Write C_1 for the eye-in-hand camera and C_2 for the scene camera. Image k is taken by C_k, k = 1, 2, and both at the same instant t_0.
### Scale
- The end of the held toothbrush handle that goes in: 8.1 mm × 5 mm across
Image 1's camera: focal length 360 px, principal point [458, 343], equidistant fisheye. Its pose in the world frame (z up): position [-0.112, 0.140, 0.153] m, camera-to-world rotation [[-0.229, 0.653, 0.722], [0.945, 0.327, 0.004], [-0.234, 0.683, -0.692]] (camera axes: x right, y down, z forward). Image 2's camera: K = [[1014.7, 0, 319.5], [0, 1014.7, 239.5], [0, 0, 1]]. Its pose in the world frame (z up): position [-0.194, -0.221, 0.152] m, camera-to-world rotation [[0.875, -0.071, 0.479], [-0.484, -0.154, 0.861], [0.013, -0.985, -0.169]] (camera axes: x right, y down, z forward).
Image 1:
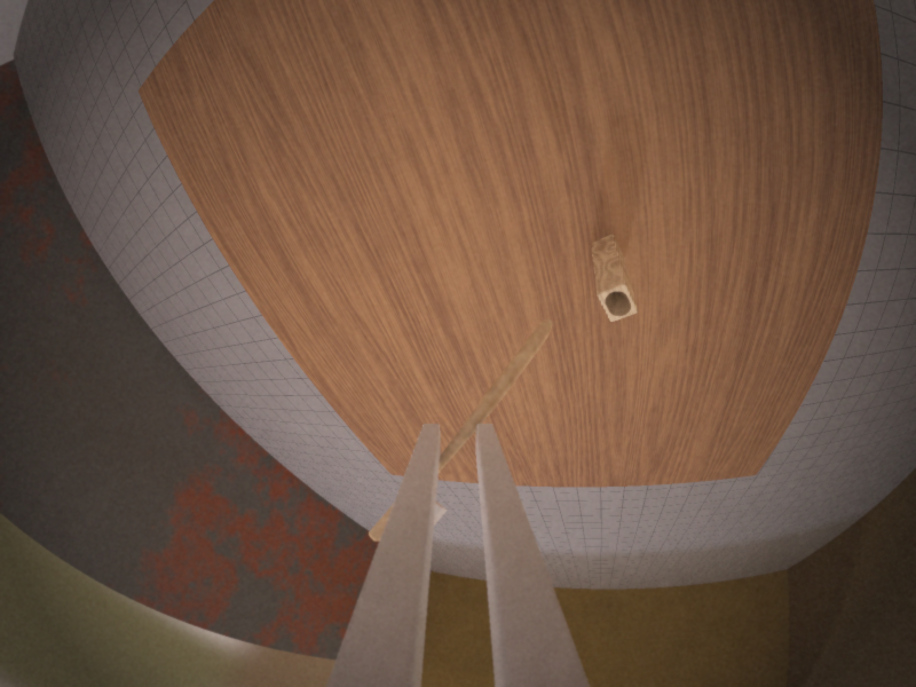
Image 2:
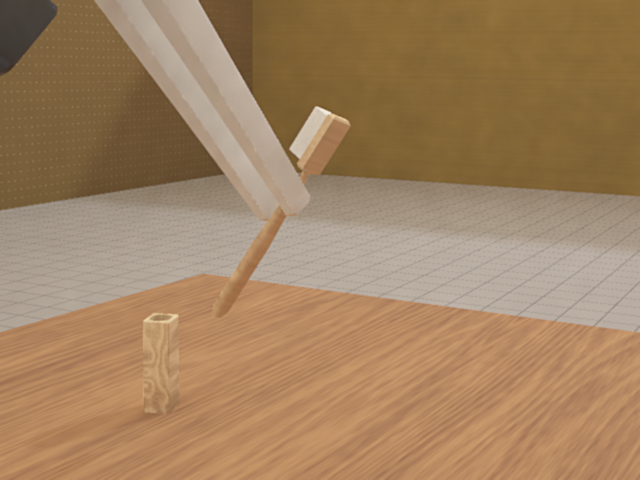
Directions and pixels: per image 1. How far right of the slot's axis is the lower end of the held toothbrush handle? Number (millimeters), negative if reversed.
-27
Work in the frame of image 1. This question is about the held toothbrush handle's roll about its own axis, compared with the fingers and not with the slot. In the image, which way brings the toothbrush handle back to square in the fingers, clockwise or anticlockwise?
clockwise
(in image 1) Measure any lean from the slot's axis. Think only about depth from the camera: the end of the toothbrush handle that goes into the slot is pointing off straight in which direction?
Toward the camera
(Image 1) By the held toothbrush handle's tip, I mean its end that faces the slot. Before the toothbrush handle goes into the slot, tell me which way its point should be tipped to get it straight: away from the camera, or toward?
Away
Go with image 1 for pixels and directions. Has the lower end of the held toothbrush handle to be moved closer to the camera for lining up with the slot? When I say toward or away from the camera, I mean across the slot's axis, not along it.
yes
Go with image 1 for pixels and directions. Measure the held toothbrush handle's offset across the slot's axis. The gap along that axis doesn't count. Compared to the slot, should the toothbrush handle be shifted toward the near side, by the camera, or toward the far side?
Toward the near side, 5 mm.
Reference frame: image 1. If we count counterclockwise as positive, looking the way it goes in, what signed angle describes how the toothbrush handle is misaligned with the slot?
-36.9°
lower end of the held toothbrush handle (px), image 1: [549, 322]
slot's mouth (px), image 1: [618, 304]
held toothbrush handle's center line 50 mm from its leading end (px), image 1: [470, 425]
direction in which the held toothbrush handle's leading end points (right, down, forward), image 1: [0.62, -0.73, 0.30]
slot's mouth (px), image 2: [160, 317]
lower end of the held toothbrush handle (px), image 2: [216, 315]
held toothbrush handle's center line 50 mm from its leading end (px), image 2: [276, 220]
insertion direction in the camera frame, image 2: [-0.01, 0.99, 0.17]
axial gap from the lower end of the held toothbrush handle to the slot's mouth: 4 mm
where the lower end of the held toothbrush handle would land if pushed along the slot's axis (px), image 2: [216, 324]
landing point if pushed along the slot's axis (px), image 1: [549, 316]
